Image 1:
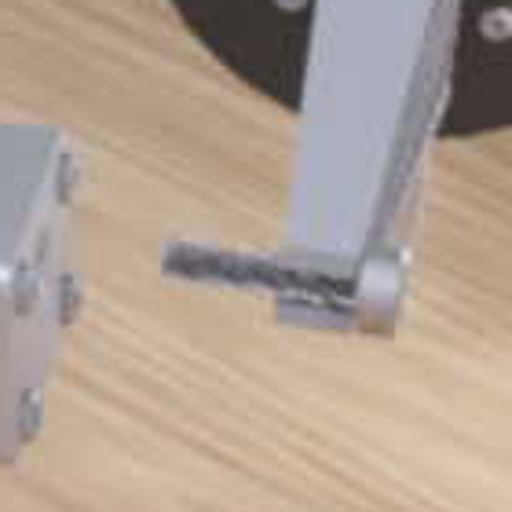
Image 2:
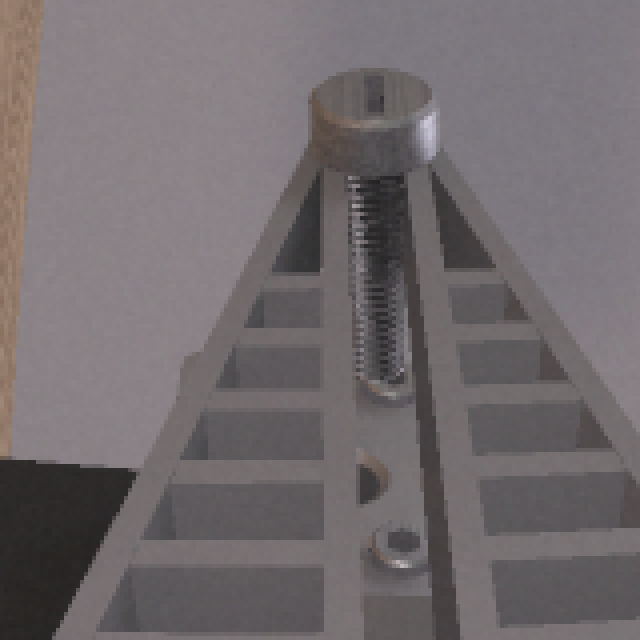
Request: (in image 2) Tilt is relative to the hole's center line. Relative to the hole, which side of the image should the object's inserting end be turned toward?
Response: Left
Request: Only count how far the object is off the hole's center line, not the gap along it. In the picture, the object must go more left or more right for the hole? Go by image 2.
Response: More left
